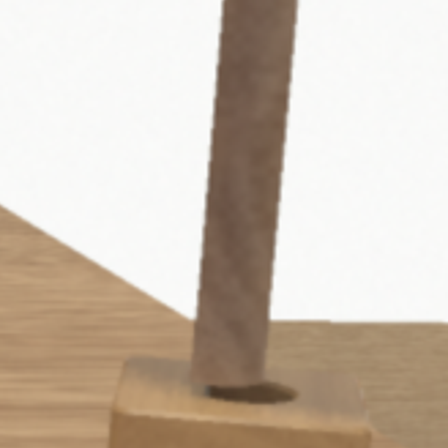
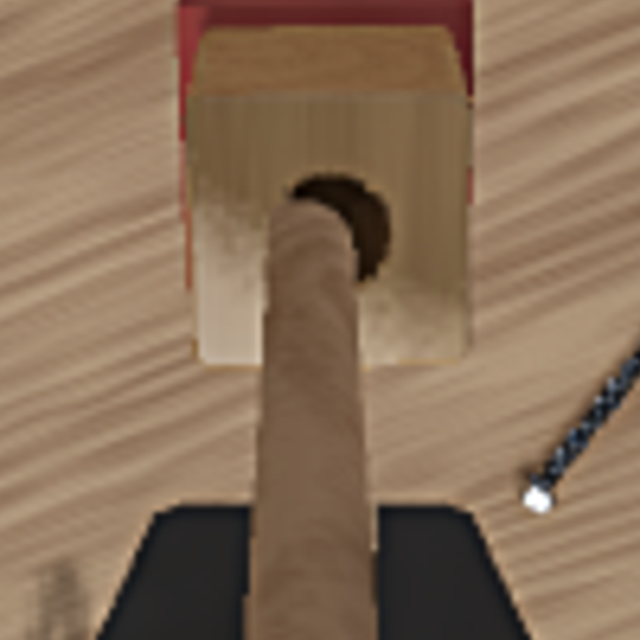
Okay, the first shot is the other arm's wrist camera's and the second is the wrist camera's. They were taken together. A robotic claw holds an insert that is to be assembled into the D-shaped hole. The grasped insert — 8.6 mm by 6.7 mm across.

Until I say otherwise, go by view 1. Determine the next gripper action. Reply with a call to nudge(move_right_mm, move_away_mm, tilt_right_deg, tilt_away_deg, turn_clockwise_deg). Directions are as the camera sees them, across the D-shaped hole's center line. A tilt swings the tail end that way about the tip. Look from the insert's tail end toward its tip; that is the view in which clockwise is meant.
nudge(2.4, 1.0, 0, 0, -1)
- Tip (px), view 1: [217, 375]
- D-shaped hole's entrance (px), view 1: [242, 389]
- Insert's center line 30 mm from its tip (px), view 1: [246, 45]
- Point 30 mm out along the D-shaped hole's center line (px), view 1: [271, 62]
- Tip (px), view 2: [300, 252]
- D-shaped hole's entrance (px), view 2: [329, 235]
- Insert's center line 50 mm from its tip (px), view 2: [297, 501]
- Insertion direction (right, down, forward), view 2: [-0.03, -0.40, 0.91]
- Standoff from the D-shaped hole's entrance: 1 mm
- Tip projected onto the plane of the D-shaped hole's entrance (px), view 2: [300, 247]
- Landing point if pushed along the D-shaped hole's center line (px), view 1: [216, 390]
